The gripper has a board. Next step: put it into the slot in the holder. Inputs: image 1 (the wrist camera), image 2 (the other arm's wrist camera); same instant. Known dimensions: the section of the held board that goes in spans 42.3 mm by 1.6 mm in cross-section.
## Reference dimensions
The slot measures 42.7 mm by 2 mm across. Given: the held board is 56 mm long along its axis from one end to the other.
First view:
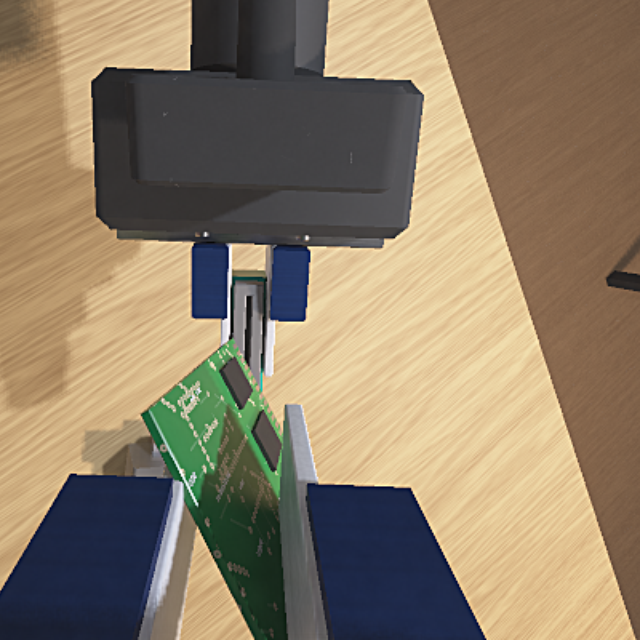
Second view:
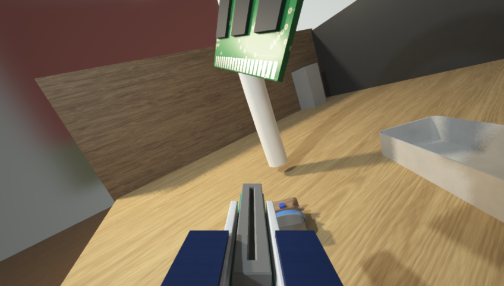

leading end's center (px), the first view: [269, 412]
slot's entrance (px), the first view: [247, 351]
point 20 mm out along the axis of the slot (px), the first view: [248, 372]
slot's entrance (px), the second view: [251, 212]
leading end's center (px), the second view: [238, 72]
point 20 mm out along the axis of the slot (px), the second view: [251, 168]
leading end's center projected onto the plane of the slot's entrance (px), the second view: [240, 219]
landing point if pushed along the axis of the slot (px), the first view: [259, 341]
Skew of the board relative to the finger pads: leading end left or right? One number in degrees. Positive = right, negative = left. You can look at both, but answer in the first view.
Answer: 10
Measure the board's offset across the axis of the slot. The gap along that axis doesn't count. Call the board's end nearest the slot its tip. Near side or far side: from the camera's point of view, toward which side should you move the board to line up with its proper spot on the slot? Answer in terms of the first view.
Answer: Far side
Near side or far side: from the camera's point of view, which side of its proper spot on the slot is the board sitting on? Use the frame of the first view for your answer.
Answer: Near side
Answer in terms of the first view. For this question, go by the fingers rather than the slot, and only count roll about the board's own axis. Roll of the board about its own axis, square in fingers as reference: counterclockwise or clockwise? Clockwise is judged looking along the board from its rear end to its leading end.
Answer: counterclockwise
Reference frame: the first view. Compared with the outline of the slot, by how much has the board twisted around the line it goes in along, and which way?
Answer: Anticlockwise, 32°.
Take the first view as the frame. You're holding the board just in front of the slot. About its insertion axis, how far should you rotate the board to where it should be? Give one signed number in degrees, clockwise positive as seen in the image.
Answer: +32°
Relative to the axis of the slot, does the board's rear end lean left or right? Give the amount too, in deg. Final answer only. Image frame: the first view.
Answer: 10 deg left
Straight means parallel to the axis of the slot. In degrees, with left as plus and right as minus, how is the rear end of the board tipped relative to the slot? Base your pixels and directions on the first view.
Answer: +10°
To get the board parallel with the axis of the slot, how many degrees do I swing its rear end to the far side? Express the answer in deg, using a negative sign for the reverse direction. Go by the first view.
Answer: 10
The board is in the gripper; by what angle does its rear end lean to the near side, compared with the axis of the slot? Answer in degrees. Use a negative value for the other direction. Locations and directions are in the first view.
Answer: 10
